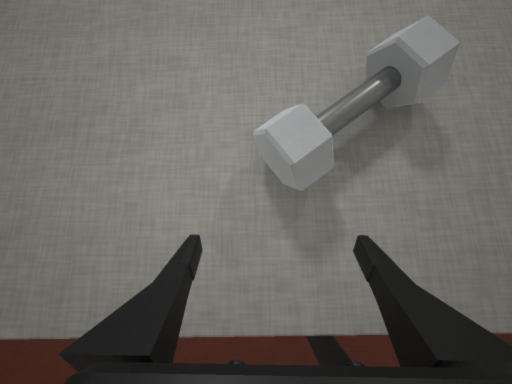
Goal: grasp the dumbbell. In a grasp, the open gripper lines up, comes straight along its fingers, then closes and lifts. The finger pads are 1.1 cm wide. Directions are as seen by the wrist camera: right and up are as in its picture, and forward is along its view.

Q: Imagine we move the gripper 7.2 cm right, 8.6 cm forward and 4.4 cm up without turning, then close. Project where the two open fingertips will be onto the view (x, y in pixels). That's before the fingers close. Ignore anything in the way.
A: [294, 178] and [388, 178]

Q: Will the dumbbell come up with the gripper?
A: No
